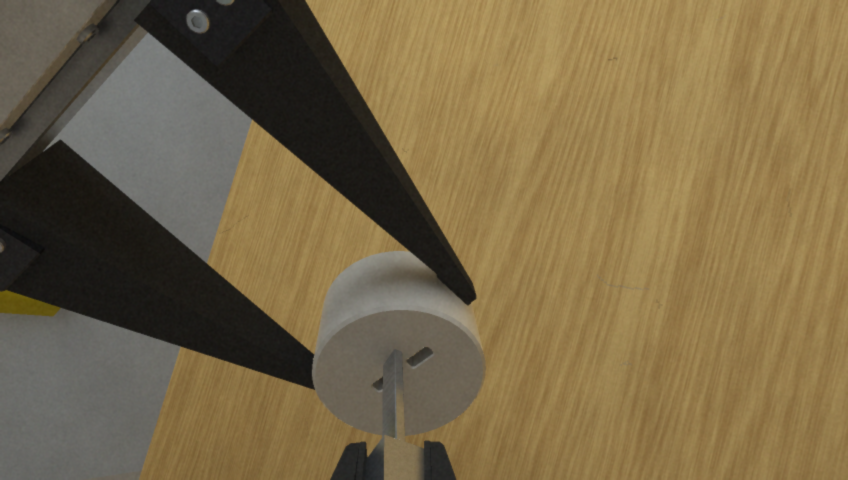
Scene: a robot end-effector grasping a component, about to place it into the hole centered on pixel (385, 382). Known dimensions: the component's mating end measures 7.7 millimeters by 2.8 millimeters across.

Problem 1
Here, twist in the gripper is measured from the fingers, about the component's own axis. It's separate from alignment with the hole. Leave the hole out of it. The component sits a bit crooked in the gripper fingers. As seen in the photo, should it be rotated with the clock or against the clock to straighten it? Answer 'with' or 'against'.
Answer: against

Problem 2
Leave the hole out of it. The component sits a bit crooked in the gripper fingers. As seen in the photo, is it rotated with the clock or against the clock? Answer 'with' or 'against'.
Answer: with

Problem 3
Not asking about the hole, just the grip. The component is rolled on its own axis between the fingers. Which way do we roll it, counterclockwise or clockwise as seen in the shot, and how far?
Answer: Counterclockwise, 30°

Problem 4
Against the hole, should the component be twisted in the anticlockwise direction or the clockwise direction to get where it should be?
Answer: clockwise

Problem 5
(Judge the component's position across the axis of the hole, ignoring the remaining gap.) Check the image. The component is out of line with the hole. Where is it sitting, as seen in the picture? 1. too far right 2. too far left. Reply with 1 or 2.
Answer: 1

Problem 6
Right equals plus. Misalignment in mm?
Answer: 2.2 mm

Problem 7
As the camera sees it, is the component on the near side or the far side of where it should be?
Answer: the near side
